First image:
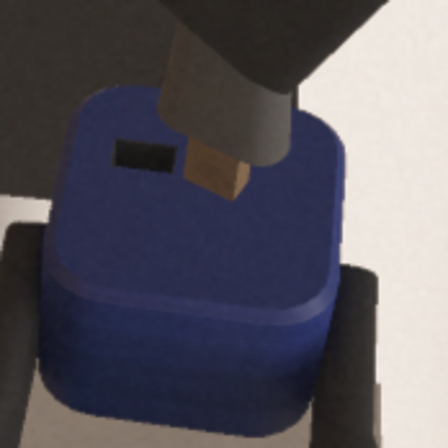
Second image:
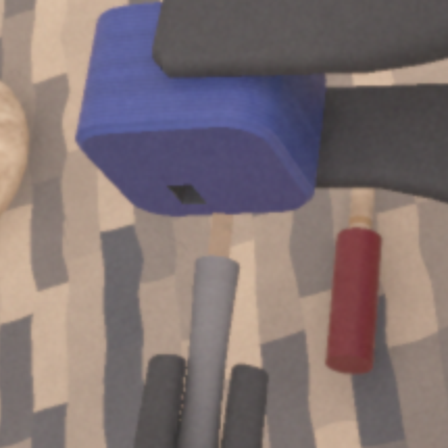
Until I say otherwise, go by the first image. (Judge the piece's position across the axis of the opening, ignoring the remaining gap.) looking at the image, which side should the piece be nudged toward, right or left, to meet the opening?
left

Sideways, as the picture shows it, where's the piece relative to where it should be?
Too far right

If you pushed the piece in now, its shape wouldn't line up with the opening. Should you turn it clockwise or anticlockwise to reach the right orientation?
Turn it anticlockwise.

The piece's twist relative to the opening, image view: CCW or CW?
CW

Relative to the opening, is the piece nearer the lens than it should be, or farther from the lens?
Nearer
